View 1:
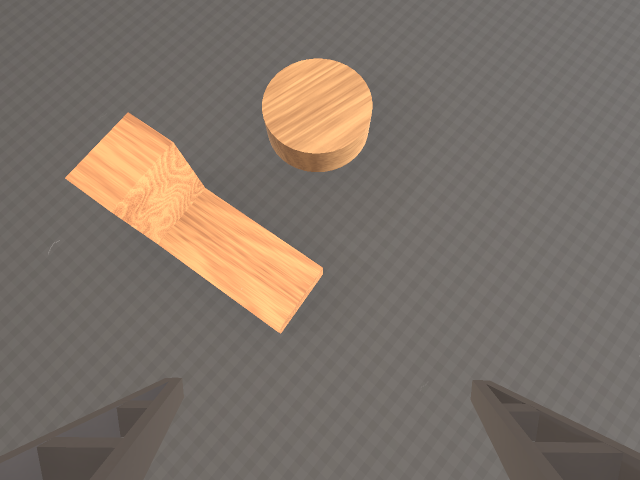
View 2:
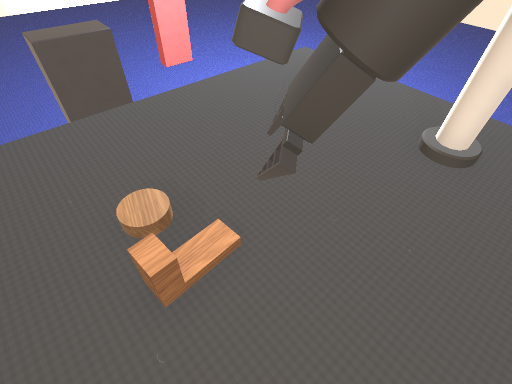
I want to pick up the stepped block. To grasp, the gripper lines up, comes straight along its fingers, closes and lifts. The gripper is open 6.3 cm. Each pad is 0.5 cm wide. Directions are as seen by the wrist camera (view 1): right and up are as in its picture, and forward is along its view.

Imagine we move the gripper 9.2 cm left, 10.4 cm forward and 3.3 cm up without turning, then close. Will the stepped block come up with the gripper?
No
